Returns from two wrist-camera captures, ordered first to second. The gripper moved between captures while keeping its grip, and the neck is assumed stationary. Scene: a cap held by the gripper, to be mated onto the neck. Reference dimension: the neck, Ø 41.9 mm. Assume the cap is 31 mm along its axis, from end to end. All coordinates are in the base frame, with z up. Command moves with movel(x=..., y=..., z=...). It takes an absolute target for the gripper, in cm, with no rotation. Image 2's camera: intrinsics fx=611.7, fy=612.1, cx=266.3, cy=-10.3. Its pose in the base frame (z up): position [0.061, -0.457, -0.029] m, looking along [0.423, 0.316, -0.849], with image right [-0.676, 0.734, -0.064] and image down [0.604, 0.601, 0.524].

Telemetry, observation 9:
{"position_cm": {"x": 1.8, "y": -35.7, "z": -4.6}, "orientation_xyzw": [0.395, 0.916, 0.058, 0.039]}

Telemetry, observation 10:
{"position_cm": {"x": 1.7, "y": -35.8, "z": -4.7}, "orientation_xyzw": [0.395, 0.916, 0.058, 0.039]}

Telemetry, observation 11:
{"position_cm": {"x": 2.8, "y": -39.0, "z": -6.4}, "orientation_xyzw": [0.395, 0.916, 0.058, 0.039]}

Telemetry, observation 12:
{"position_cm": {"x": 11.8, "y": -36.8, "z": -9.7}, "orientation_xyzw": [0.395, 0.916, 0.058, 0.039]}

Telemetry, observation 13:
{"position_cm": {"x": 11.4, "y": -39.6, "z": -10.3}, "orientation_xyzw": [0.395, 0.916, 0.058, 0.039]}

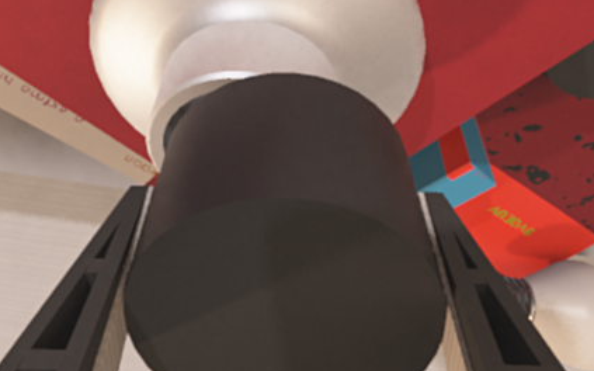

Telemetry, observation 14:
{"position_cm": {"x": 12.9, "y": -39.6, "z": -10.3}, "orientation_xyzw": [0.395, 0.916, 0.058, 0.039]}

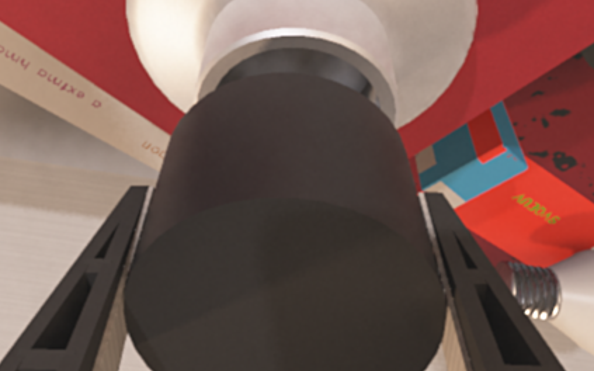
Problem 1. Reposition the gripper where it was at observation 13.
movel(x=11.4, y=-39.6, z=-10.3)
